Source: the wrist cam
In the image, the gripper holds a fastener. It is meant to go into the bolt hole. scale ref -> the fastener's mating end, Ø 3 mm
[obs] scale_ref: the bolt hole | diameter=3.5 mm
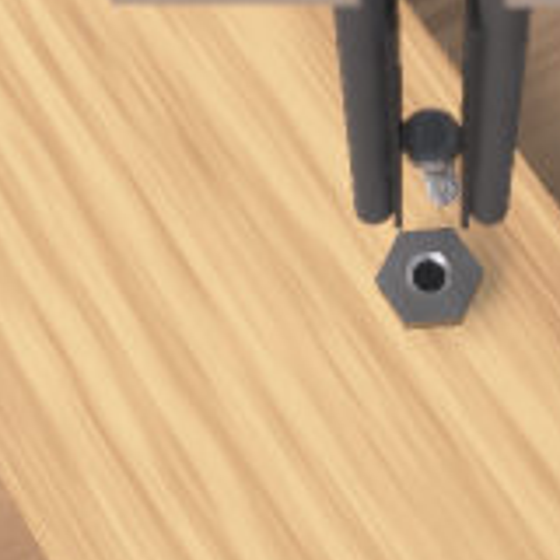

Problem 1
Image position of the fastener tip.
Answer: (443, 191)
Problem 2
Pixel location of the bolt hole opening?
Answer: (429, 274)
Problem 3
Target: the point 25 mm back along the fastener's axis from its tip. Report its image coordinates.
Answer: (431, 141)
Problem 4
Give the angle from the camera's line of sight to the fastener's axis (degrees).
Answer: 9°
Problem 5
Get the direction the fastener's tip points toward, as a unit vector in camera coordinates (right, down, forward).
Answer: [0.04, 0.19, 0.98]
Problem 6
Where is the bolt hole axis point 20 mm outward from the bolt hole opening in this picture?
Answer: (422, 216)
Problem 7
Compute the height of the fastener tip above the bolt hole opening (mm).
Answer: 19 mm
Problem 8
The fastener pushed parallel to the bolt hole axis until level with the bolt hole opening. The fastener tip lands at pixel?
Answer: (446, 248)
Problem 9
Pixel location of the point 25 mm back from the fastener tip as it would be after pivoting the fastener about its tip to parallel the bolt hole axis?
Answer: (436, 89)
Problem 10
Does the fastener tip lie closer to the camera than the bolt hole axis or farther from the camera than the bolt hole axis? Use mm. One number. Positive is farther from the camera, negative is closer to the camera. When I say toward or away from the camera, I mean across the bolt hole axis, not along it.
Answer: 3
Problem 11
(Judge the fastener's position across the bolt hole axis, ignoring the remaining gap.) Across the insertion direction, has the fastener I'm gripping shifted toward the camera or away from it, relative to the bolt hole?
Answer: It has shifted away from the camera.
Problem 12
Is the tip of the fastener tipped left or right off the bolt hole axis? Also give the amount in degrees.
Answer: Right, 2°
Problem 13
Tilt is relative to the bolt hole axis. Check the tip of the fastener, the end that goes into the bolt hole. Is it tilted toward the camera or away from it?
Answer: Away from it
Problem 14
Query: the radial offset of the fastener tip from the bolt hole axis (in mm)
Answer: 3 mm
